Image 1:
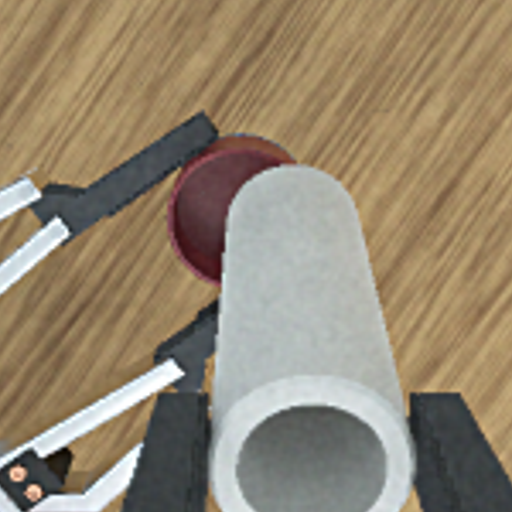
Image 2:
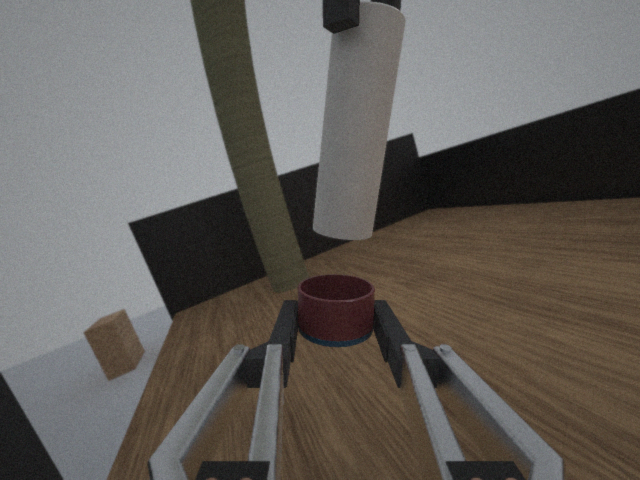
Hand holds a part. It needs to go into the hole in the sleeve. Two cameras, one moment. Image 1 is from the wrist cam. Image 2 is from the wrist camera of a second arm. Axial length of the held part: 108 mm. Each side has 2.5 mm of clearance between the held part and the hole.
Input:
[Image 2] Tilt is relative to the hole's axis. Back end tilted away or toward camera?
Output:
toward
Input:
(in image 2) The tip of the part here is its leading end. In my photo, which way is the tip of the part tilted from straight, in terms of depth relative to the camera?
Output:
Away from the camera
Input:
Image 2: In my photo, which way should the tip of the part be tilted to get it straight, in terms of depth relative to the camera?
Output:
Toward the camera
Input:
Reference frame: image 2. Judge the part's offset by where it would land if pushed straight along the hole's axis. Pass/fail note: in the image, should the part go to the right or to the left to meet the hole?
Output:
To the left
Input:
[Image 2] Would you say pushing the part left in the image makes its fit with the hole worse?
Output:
No
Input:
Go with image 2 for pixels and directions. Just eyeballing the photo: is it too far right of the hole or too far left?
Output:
It's too far right.
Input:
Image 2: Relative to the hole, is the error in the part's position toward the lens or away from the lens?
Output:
Away from the lens
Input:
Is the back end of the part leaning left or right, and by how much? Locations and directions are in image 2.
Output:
Right, 6°
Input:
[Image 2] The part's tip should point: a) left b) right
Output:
b
